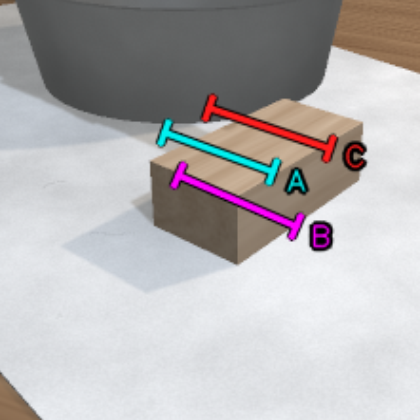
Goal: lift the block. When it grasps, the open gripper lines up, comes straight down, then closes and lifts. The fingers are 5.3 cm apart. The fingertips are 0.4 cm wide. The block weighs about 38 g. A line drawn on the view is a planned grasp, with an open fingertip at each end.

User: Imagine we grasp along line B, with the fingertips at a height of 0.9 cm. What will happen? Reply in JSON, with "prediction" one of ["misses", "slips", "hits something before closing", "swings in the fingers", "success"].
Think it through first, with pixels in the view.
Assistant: Open fingertips: (178, 175) and (296, 226)
Way in: clear.
The fingers overlap it by 1.6 cm from their tips.
Width at the pads: 3.6 cm
Once gripped, the pads press on it head-on.
Weight: about 38 g
Center of mass: (263, 171), 1.7 cm horizontally from the middle of where it's gripped
The pads can hold that.
Answer: {"prediction": "success"}
